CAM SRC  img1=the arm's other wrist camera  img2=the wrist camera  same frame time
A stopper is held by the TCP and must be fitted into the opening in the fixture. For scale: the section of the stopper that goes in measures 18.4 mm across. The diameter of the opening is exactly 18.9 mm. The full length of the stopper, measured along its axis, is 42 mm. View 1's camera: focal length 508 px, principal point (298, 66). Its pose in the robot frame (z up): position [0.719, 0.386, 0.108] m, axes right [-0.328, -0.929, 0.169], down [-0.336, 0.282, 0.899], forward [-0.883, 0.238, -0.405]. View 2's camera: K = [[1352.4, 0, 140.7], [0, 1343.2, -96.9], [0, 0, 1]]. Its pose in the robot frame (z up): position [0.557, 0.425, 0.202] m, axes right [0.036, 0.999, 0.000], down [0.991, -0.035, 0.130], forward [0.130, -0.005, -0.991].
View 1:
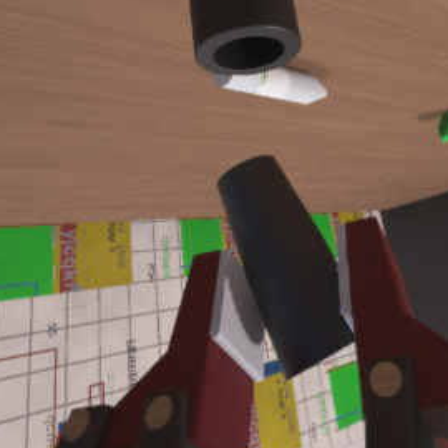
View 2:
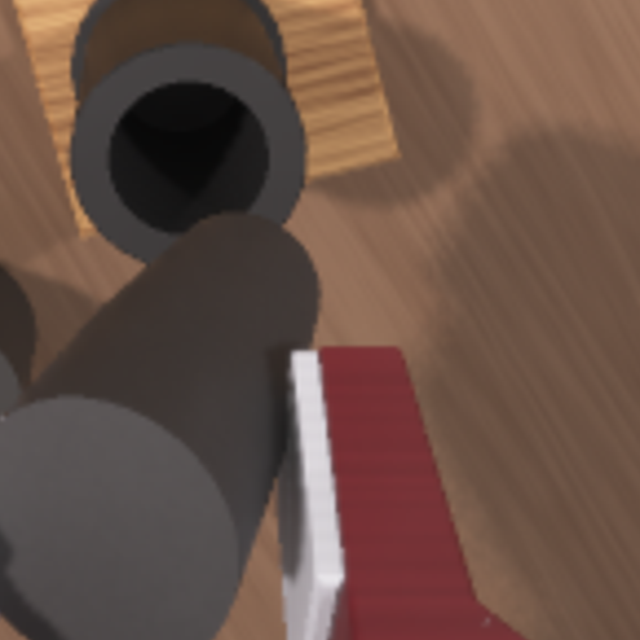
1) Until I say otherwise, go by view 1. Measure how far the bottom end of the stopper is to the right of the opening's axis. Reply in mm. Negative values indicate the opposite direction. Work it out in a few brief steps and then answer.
Tip at (246, 172), opening at (249, 53)
Gap along the axis ≈ 30.9 mm
Pushed straight in, it lands at (231, 54)
Its miss has a component of 18.2 px to the left
Scale that way ≈ 3.87 px/mm
Offset = 18.2 / 3.87 = 4.7 mm
Answer: -4.7
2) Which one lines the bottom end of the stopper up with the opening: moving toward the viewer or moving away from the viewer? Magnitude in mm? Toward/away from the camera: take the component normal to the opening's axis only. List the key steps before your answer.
View 1: tip at (246, 172), opening at (249, 53)
View 2: tip at (243, 287), opening at (188, 159)
Let g be the gap along the axis, d the offset away from view 1's camera, and s the offset to the right in view 1
s ≈ -4.7 mm
In view 1 it looks 27.3 mm out along the axis: 0.9 g + 0.44 d + 0.01 s = 27.3
In view 2 it looks 12.4 mm out along the axis: 0.32 g - 0.85 d - 0.42 s = 12.4
Solving: g = 30.7 mm, d = -0.7 mm
Answer: Away, 0.7 mm
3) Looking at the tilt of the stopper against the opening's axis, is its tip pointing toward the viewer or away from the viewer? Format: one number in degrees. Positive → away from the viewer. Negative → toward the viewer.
7
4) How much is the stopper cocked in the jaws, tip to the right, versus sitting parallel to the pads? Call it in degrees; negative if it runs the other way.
-18
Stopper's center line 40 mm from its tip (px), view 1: (327, 347)
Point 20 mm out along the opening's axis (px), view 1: (259, 126)
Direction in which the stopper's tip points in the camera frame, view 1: [-0.45, -0.77, 0.45]
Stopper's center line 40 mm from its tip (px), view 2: (102, 524)
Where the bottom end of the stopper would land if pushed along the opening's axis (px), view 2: (223, 178)
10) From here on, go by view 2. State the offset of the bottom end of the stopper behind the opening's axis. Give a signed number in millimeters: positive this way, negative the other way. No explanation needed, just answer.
3.0
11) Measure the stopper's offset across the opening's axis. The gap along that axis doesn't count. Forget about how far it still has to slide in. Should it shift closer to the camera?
Yes
